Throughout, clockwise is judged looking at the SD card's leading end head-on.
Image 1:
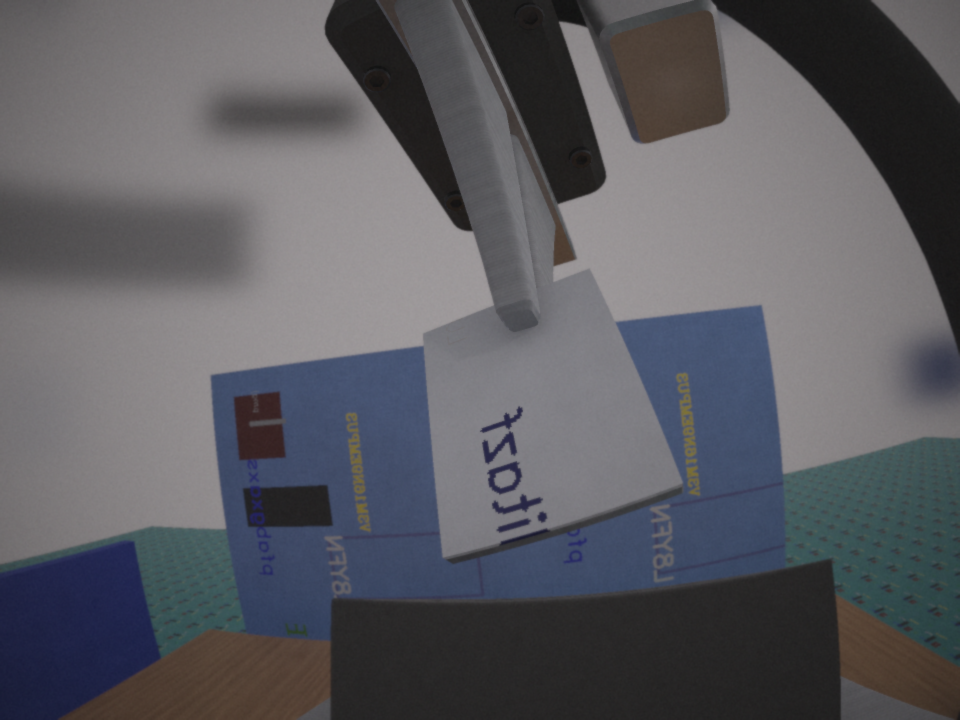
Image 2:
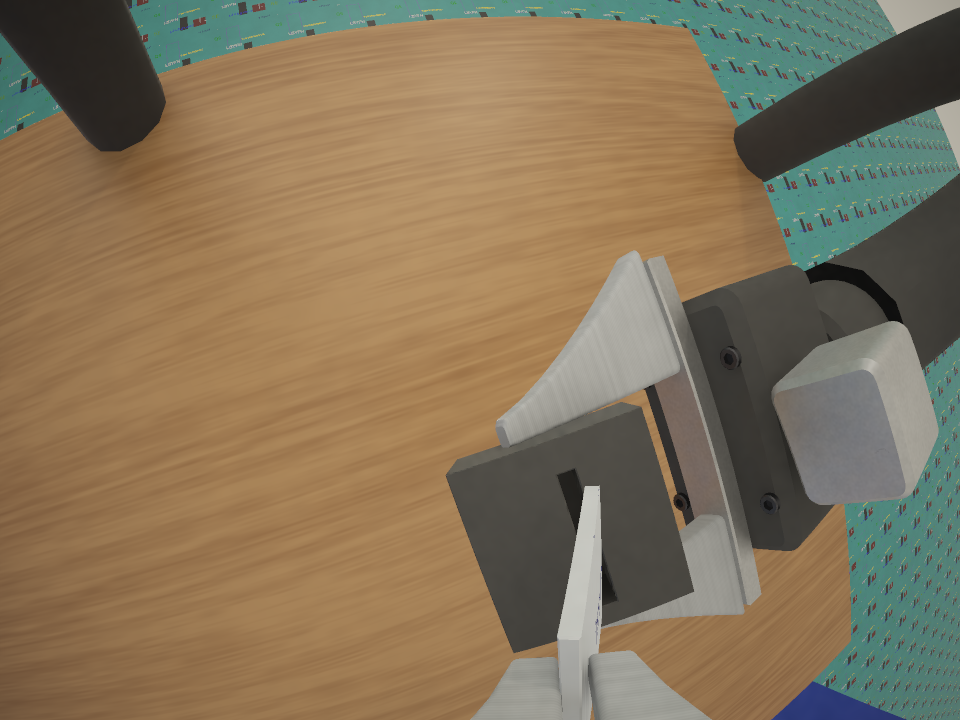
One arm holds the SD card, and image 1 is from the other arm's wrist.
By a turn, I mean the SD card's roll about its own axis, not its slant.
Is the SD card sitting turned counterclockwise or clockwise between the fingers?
Clockwise
